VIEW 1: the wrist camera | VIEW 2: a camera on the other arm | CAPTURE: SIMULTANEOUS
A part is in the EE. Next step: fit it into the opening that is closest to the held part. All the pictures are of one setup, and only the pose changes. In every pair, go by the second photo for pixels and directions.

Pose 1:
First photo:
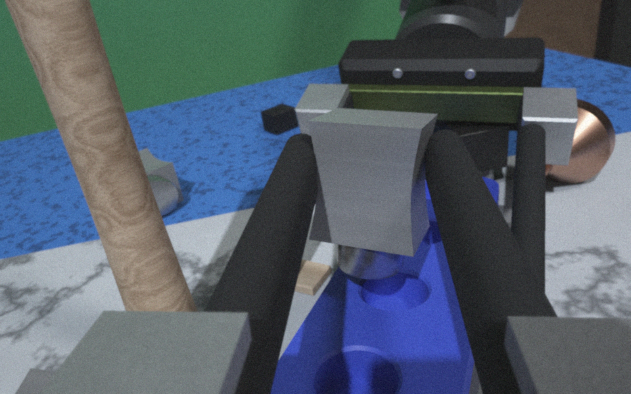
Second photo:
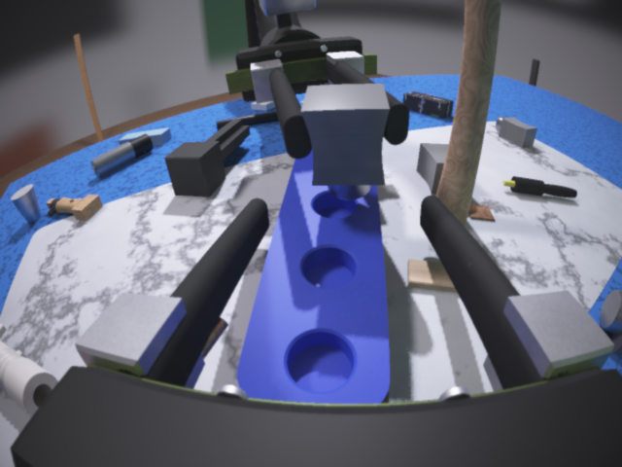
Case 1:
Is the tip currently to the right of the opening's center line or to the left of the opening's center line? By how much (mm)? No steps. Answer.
right, 7 mm
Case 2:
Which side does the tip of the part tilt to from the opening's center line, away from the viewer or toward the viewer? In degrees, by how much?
away, 7°
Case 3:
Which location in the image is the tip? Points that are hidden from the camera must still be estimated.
(349, 186)
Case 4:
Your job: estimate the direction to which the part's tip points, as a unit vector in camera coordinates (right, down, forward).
[0.11, 0.64, 0.76]

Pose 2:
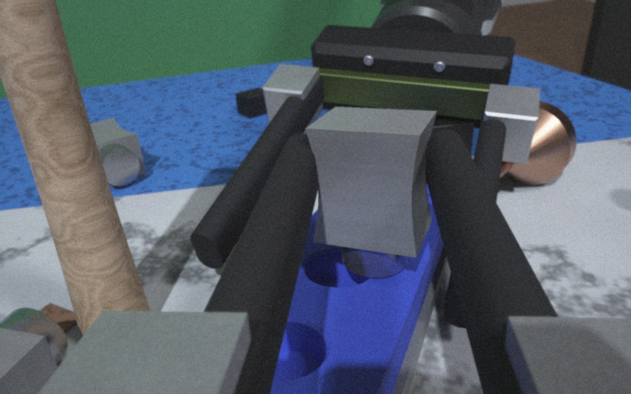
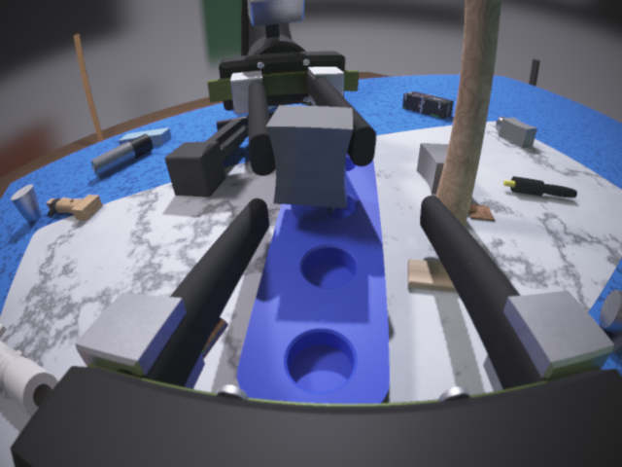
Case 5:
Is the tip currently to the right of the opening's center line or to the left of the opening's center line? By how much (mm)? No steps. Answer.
left, 11 mm
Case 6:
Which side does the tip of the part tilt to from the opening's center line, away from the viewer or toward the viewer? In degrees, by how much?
toward, 1°
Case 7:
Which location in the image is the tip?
(312, 208)
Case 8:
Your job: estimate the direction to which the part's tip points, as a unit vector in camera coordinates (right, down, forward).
[0.00, 0.74, 0.68]

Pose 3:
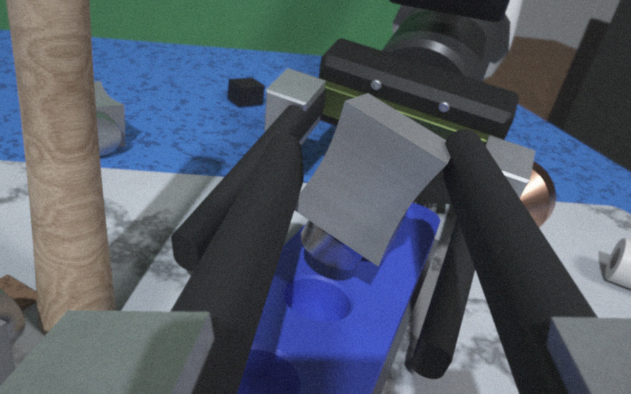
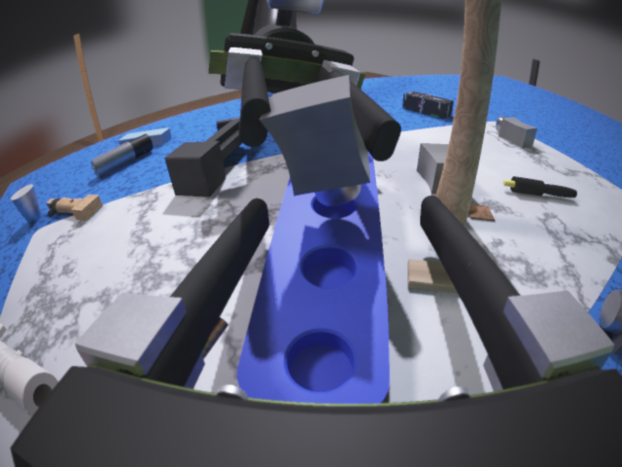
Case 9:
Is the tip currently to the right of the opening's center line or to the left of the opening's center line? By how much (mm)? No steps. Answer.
right, 2 mm
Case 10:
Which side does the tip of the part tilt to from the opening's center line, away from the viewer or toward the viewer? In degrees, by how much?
away, 4°
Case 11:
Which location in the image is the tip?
(338, 191)
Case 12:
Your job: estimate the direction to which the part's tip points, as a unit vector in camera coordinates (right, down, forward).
[0.30, 0.67, 0.68]

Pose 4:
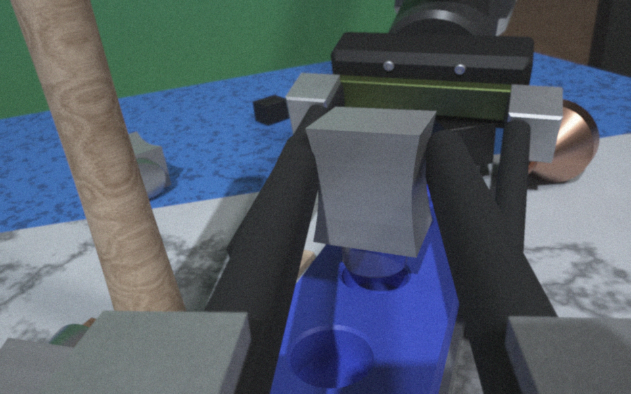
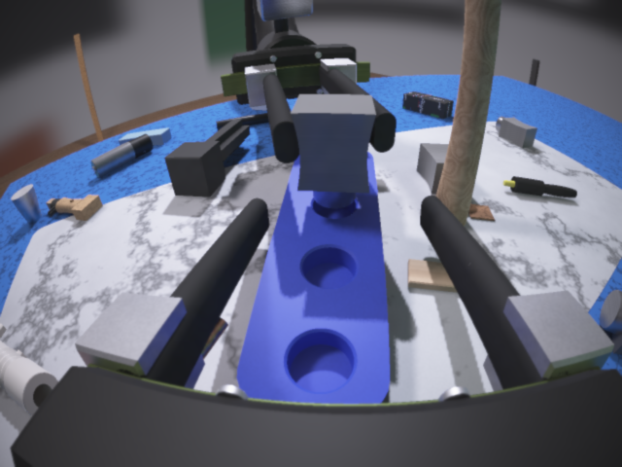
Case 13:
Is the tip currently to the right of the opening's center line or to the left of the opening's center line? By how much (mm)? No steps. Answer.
0 mm
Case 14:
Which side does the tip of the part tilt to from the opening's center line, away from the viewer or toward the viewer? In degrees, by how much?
0°
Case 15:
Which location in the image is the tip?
(334, 195)
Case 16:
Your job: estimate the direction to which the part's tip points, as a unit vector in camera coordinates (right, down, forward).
[0.04, 0.73, 0.68]

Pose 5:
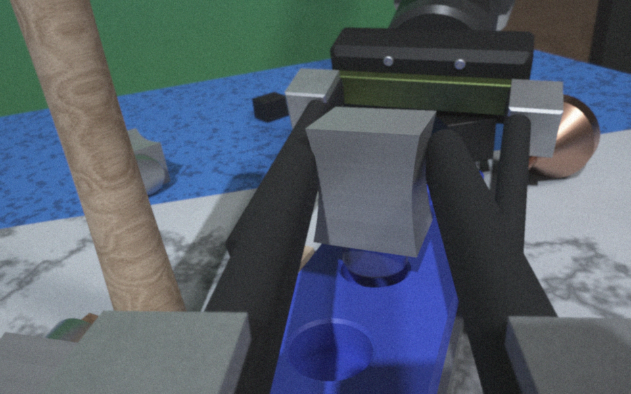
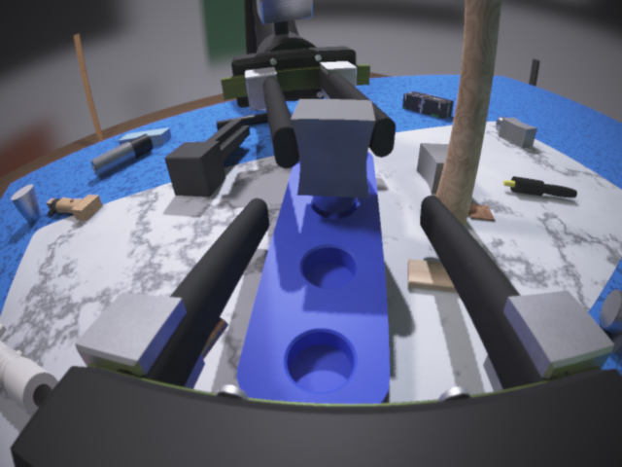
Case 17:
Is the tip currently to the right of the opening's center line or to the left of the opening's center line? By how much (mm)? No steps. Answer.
0 mm
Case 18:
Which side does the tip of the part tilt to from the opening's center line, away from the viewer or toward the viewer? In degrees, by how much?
0°
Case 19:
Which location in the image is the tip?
(334, 200)
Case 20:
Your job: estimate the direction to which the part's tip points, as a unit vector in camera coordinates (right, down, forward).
[0.04, 0.73, 0.68]

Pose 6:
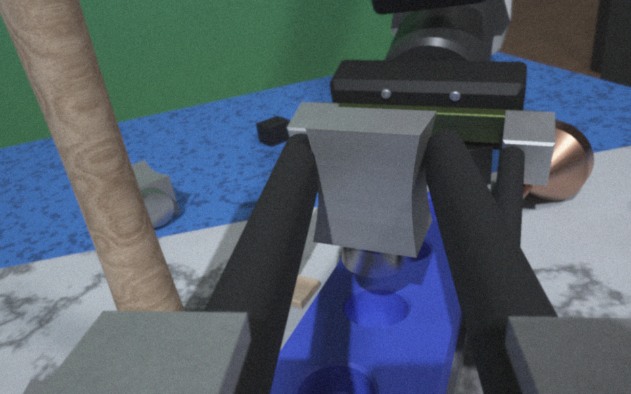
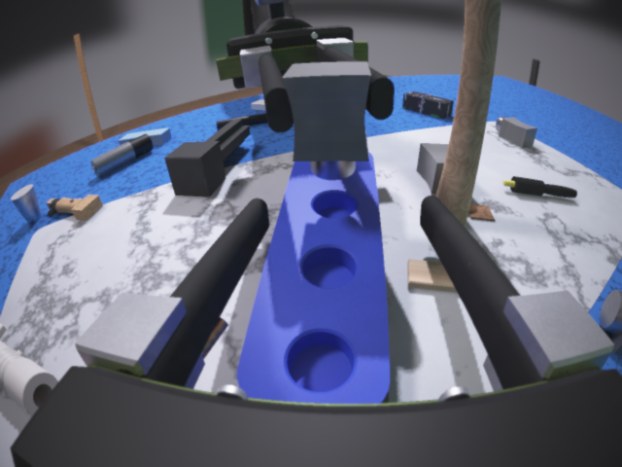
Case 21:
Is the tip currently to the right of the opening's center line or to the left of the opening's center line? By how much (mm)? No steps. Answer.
left, 1 mm
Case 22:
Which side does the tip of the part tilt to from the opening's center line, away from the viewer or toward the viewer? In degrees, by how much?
away, 1°
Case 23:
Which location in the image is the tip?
(333, 168)
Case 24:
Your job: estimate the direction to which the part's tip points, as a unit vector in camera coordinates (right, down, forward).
[0.08, 0.72, 0.69]
